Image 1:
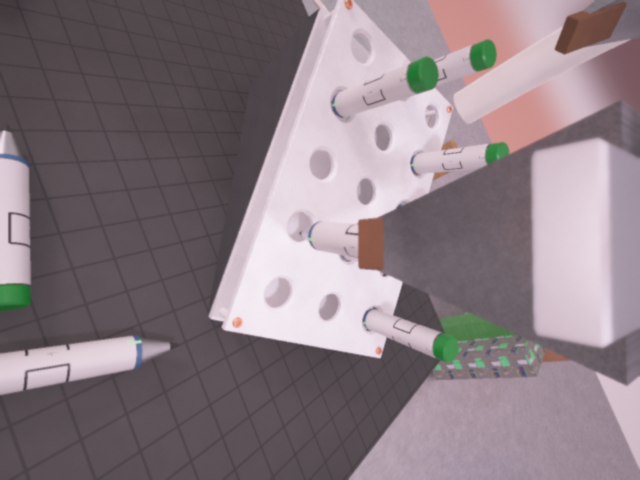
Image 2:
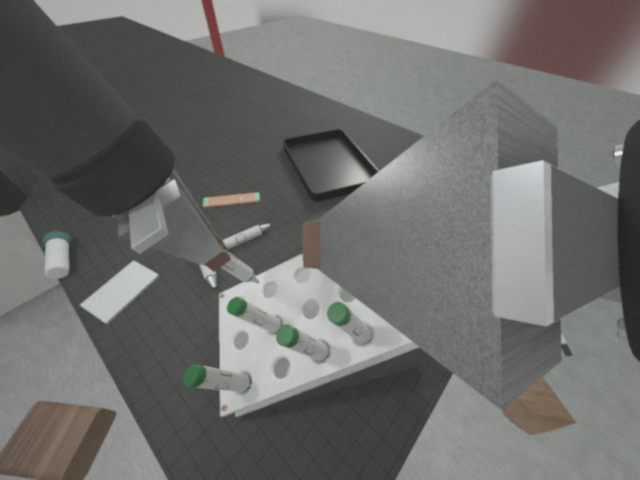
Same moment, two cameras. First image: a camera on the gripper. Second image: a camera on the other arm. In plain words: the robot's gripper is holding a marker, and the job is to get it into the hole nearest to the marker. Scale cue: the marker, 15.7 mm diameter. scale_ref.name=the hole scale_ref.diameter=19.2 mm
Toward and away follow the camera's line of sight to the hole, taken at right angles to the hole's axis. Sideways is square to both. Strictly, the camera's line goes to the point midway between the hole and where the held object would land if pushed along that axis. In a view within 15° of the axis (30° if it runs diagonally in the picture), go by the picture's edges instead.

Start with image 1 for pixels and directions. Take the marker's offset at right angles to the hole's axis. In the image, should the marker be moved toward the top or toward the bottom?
Top

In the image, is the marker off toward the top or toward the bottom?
Bottom

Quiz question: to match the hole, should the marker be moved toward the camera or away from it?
Away from it
